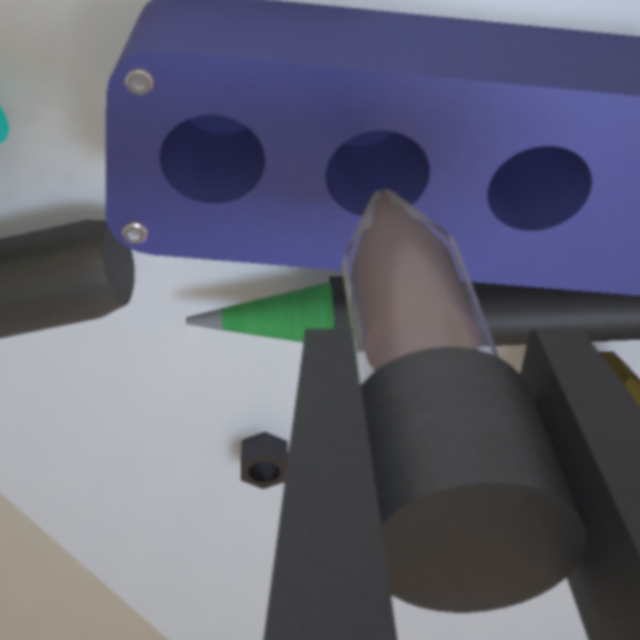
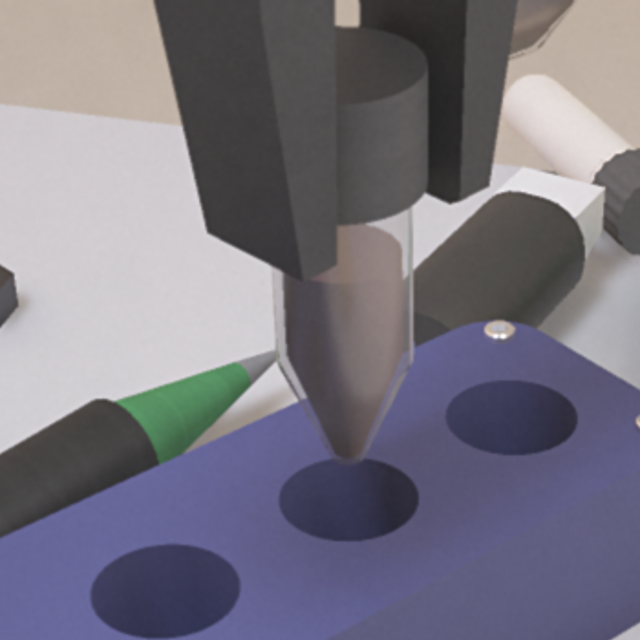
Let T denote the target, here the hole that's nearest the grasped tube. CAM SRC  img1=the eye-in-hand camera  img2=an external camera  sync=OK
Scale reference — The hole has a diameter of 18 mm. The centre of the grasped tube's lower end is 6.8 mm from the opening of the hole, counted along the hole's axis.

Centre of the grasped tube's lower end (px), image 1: (383, 199)
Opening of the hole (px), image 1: (377, 175)
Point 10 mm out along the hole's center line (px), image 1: (386, 212)
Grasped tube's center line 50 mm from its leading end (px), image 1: (468, 521)
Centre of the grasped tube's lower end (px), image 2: (348, 455)
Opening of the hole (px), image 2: (348, 498)
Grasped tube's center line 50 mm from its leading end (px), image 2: (336, 87)
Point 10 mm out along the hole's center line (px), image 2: (347, 434)
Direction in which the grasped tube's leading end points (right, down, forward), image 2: [-0.01, 0.78, 0.62]
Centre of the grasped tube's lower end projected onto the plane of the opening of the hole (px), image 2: (349, 498)
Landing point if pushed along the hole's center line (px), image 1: (377, 175)

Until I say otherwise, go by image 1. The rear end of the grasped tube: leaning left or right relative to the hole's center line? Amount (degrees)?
0°

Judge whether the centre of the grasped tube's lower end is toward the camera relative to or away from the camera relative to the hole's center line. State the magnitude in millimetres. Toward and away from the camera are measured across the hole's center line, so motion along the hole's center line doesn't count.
0.0 mm
